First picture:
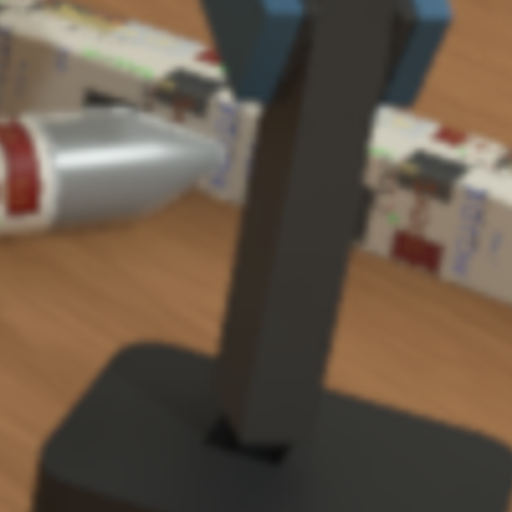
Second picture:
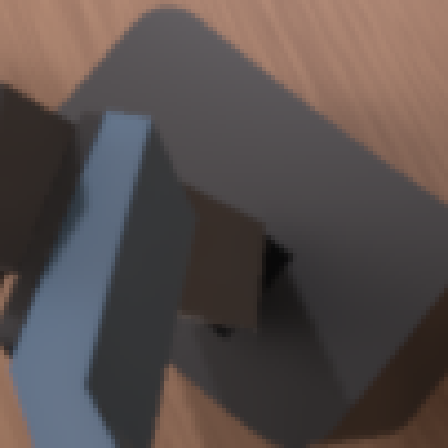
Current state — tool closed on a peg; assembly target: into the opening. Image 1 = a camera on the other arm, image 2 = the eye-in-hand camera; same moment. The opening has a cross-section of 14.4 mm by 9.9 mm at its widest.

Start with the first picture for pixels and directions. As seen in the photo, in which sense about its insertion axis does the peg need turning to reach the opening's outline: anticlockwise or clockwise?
clockwise
